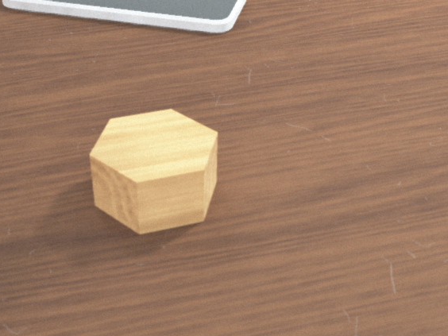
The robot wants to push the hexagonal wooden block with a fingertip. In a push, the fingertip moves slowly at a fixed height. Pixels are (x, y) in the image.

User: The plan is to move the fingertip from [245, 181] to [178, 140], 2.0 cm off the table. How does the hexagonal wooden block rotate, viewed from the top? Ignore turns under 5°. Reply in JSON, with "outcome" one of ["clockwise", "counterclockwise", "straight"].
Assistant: {"outcome": "counterclockwise"}
